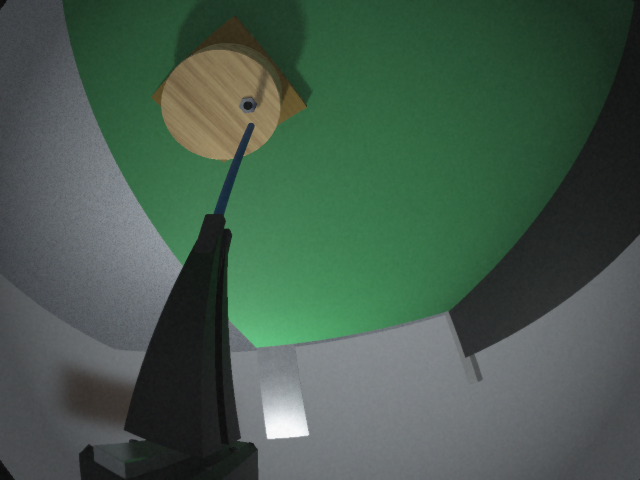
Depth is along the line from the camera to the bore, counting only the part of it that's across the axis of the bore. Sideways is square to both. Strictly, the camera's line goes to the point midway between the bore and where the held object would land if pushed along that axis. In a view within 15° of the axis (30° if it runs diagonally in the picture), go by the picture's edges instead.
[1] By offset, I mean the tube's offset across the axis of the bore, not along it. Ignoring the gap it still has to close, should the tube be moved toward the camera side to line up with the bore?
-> Yes
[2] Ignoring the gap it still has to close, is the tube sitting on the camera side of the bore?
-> No
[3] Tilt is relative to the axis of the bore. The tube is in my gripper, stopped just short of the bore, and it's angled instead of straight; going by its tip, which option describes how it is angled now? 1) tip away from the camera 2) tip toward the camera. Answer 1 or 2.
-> 2
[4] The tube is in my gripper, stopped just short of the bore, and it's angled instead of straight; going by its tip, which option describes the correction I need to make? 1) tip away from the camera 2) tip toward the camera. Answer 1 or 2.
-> 1
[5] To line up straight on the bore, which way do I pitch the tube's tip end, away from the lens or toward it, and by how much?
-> Away from the lens, 3°
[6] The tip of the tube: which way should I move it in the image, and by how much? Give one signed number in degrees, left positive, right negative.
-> 4°
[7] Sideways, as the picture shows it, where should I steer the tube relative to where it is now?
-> Further left
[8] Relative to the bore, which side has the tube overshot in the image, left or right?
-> Right
